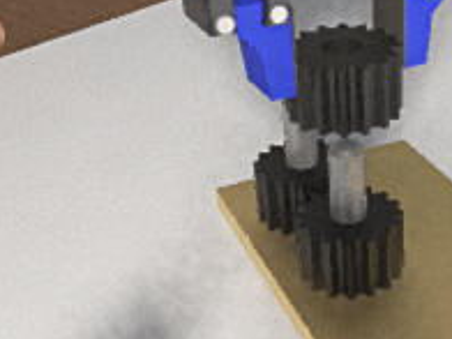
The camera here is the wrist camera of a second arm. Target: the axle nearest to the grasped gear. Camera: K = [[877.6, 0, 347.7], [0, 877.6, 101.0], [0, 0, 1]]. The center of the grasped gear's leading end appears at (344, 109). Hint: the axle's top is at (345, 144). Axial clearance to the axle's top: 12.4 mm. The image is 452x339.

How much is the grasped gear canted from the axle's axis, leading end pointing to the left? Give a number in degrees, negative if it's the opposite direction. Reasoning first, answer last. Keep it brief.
Leading end at (344, 109)
20 mm back along its center line: (341, 49)
If it were straight, that would be at (342, 48)
The difference has a component of 0.2 px to the left
At about 3.4 px/mm, that's 0.2 / 3.4 = 0.1 mm
Its top leans asin(0.1 / 20) = 0° that way
Final answer: 0
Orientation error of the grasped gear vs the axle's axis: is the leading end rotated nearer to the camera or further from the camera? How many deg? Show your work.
Leading end at (344, 109)
20 mm back along its center line: (341, 49)
If it were straight, that would be at (342, 48)
The difference has a component of 0.8 px nearer to the camera
At about 1.29 px/mm, that's 0.8 / 1.29 = 0.6 mm
Its top leans asin(0.6 / 20) = 2° that way, so its leading end points further from the camera
Final answer: 2° further
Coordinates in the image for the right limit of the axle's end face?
(359, 144)
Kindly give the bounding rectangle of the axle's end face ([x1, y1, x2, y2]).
[332, 138, 358, 151]
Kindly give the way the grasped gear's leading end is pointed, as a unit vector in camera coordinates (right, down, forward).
[0.04, 0.89, 0.46]
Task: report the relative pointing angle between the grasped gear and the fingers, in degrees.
2
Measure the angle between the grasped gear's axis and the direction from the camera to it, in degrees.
62
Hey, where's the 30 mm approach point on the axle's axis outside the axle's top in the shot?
(342, 55)
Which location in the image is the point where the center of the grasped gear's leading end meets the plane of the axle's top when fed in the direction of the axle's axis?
(346, 145)
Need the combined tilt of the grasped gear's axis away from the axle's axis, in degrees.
2
